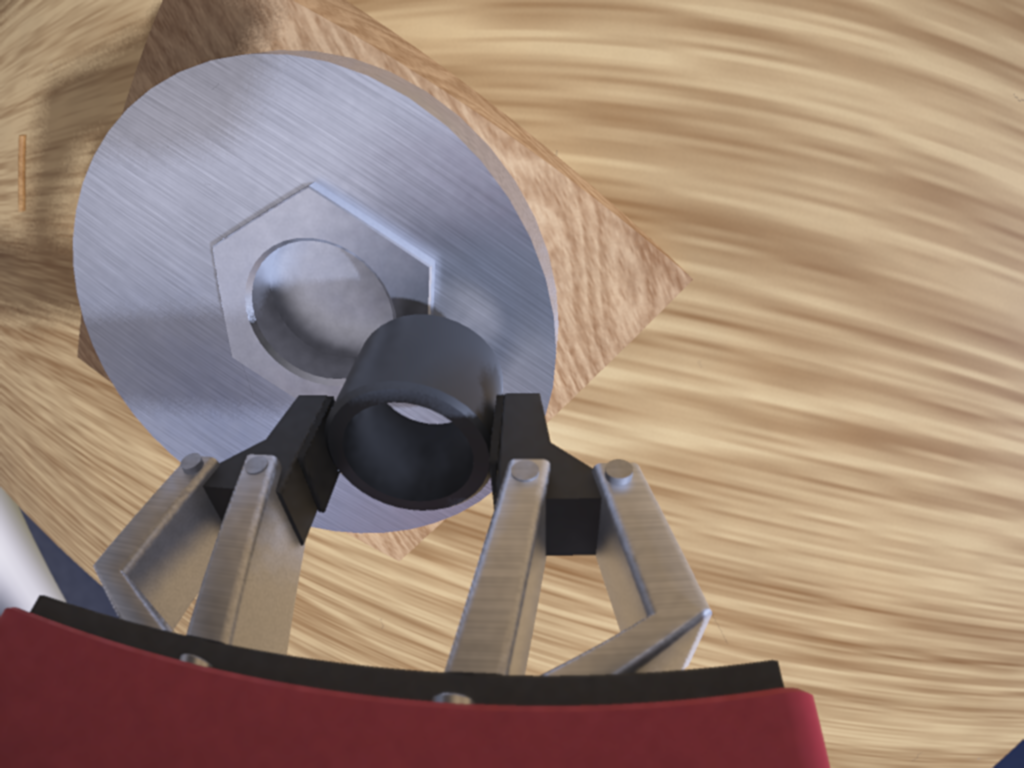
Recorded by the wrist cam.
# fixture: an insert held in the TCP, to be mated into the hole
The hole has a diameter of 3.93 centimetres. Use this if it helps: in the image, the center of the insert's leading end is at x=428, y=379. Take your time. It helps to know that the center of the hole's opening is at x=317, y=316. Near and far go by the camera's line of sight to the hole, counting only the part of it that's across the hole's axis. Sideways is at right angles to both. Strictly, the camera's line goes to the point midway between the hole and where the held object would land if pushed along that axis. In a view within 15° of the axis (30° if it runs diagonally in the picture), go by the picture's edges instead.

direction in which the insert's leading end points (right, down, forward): [0.05, -0.58, 0.81]
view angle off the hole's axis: 38°
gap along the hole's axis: 8.5 mm
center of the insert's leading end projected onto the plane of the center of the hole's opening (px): x=436, y=360
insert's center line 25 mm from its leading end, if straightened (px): x=400, y=452
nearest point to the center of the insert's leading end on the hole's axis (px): x=303, y=334

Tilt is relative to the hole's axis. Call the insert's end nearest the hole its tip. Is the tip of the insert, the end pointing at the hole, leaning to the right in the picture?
No

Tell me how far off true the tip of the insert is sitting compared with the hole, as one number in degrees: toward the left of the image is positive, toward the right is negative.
3°

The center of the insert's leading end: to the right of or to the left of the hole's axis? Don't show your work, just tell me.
right

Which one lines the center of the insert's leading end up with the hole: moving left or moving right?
left
